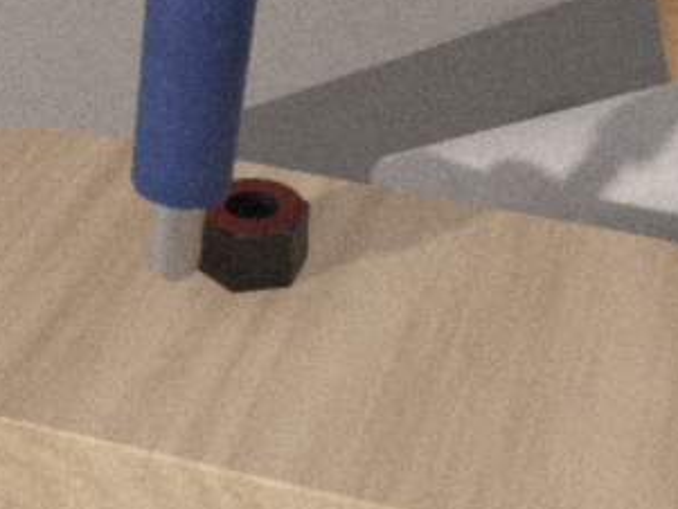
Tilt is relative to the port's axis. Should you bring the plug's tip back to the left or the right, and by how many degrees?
The right, 7°
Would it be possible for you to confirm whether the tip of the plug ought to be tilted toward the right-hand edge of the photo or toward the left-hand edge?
It ought to be tilted toward the right-hand edge.
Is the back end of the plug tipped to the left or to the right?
right
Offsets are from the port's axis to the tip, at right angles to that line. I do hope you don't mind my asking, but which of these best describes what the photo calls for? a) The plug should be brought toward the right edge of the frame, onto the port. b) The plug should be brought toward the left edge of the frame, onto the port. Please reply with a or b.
a
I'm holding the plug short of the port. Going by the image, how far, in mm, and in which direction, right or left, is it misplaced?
8.9 mm, left
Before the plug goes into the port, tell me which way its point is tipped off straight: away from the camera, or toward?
Away
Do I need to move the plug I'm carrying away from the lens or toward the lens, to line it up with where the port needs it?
I need to move it away from the lens.
